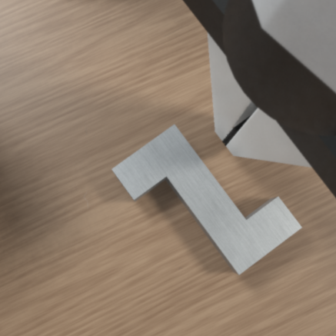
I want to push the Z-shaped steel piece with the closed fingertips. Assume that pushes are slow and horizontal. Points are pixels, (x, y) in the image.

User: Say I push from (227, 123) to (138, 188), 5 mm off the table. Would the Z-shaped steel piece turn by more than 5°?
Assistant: Yes
